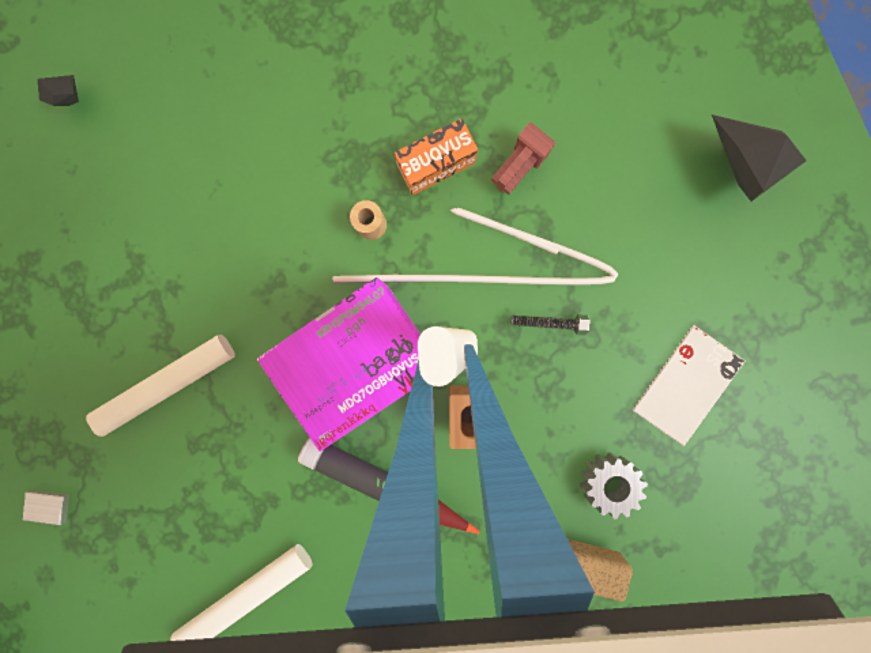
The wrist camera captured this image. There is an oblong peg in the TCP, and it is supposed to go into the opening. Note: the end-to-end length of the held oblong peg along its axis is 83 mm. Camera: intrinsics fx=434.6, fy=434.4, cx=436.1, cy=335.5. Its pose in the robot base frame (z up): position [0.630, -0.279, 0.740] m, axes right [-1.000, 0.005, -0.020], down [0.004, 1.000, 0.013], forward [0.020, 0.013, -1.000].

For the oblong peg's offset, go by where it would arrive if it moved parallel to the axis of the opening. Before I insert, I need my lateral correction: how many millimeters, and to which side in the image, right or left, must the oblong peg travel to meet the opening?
2.6 mm, right
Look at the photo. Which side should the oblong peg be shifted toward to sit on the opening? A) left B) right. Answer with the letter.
B
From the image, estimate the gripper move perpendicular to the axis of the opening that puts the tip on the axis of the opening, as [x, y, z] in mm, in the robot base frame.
[-2.4, 35.4, 0.0]
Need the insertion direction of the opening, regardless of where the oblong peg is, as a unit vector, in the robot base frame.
[0.00, 0.00, -1.00]
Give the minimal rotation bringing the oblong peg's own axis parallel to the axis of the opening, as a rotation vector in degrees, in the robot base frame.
[0, -8, 0]
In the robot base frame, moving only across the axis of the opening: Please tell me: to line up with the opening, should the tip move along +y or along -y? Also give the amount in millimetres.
35.4 mm +y
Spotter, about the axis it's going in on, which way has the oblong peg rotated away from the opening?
Counterclockwise
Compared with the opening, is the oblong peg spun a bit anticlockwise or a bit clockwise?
anticlockwise
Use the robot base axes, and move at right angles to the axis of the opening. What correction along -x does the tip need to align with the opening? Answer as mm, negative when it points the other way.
2.4
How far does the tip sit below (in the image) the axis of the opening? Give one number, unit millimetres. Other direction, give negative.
-35.4
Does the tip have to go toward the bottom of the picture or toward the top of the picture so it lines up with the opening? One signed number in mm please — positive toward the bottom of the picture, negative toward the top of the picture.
35.4
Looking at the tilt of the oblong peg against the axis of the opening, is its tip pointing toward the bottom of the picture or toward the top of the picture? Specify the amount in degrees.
0.5° down
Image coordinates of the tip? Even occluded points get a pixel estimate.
(466, 346)
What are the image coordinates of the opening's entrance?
(471, 421)
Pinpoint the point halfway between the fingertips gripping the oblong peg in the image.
(447, 351)
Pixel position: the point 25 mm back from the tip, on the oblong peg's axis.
(461, 348)
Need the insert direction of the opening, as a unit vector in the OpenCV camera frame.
[0.02, -0.01, 1.00]
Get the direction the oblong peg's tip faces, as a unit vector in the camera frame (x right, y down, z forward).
[0.16, 0.00, 0.99]
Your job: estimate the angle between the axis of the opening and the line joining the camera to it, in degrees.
12.4
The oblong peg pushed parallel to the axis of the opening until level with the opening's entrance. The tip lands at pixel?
(465, 345)
